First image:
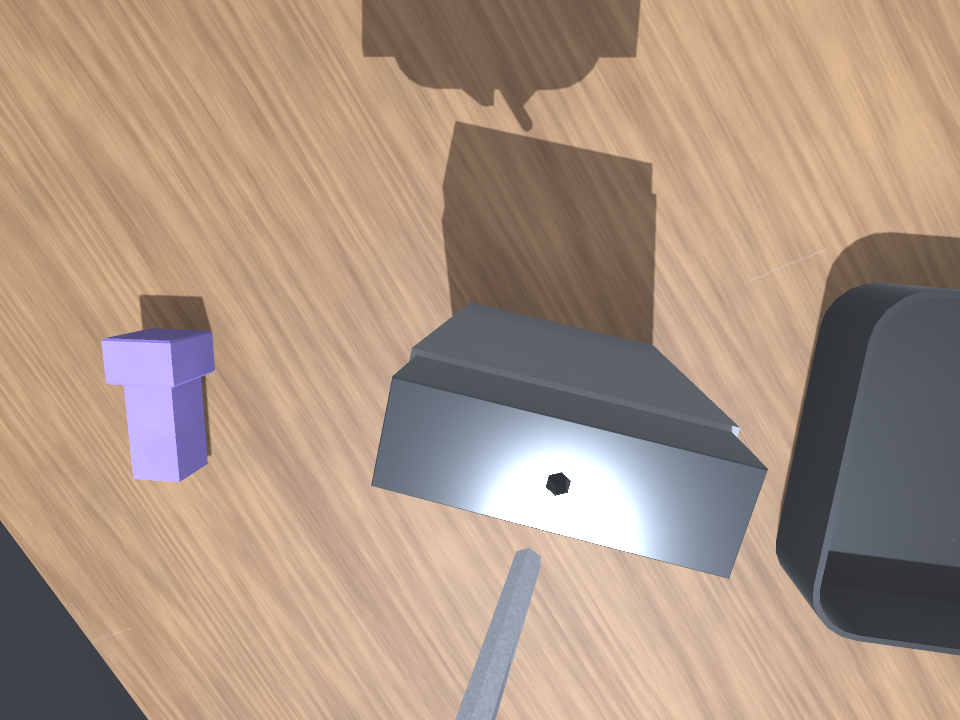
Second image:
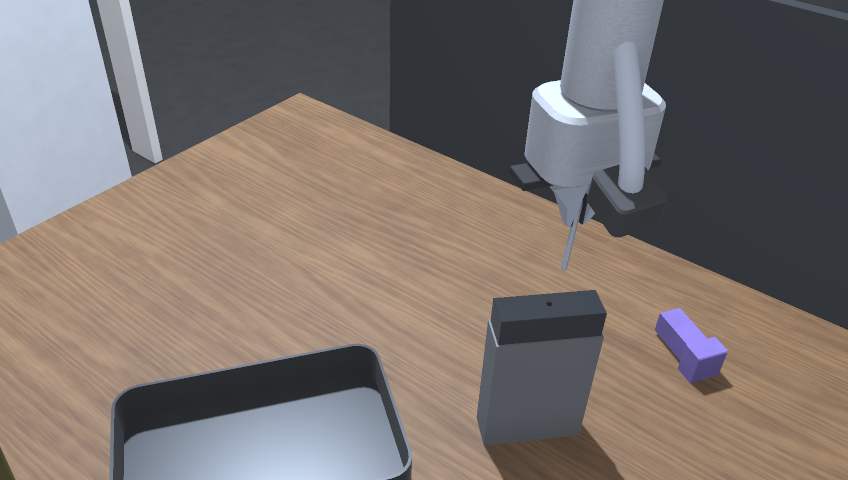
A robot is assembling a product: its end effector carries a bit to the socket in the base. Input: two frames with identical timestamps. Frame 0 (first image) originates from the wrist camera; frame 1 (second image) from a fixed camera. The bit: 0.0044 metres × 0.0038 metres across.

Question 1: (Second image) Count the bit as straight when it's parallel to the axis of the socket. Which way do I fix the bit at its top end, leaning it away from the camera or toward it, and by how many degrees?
Toward the camera, 14.8°
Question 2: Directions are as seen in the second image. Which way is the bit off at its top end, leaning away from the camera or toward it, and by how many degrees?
Away from the camera, 14.8°
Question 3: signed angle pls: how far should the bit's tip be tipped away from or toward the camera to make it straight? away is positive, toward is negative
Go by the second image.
+14.8°
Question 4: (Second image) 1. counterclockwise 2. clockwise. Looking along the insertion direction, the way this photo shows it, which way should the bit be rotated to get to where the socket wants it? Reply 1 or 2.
2
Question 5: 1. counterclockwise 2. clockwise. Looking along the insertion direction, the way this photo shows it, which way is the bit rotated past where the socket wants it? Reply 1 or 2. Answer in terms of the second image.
1
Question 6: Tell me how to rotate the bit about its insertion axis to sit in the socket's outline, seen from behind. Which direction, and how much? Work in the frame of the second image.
Clockwise, 10.6 degrees
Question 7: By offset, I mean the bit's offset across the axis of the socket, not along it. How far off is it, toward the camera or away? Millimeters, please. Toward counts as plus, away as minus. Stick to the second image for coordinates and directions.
-1.8 mm
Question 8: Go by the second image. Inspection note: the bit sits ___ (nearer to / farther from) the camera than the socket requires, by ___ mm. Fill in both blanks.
Farther from, 1.8 mm
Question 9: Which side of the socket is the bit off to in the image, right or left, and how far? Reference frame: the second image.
Right, 5.1 mm
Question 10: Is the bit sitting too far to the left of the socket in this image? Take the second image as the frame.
No
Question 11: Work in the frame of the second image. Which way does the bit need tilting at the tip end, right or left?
Right
